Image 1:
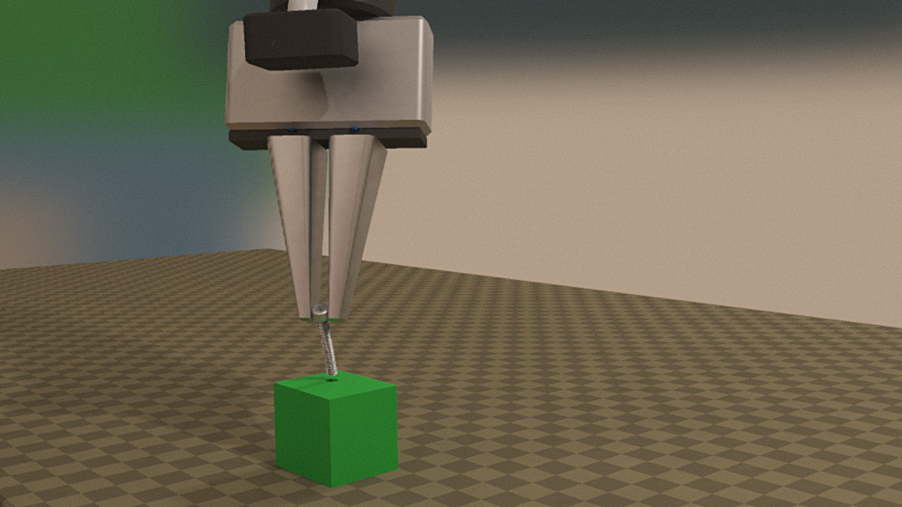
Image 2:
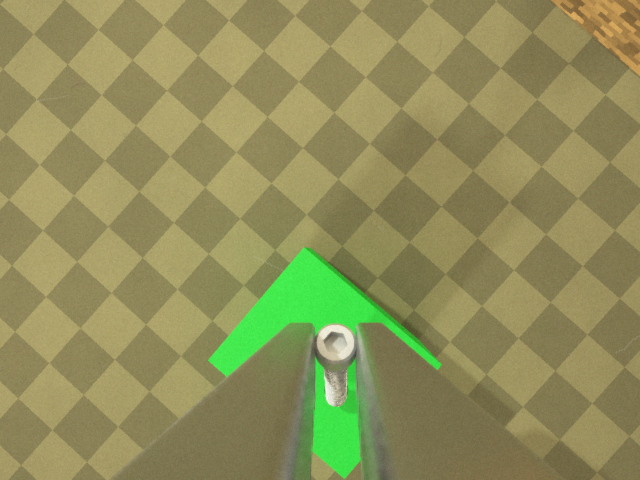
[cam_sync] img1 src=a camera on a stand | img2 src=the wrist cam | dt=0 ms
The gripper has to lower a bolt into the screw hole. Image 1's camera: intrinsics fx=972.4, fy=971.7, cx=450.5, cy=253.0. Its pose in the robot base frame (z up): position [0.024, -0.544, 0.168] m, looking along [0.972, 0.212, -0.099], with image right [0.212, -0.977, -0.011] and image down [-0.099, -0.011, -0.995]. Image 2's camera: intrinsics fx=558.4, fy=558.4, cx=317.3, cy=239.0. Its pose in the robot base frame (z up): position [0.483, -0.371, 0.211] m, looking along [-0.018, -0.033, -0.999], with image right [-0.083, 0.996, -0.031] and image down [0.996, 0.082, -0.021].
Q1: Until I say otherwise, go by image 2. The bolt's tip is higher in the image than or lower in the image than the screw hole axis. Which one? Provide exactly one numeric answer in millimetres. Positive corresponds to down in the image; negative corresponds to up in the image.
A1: 1
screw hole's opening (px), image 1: (331, 380)
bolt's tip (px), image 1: (332, 373)
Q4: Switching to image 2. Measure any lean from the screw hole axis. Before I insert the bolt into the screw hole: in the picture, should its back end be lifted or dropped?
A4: Dropped
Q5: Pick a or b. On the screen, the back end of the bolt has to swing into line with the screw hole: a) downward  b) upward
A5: a
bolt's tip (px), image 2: (336, 396)
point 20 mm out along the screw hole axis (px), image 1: (331, 344)
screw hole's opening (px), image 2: (336, 389)
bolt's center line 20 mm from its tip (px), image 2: (335, 376)
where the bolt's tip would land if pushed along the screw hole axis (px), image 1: (332, 379)
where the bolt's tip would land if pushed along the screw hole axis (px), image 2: (336, 393)
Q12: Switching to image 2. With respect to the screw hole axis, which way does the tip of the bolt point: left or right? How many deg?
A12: 0°
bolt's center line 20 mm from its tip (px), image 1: (327, 345)
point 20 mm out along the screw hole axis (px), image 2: (336, 409)
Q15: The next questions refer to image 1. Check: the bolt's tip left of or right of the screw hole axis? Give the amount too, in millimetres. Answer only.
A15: 0 mm
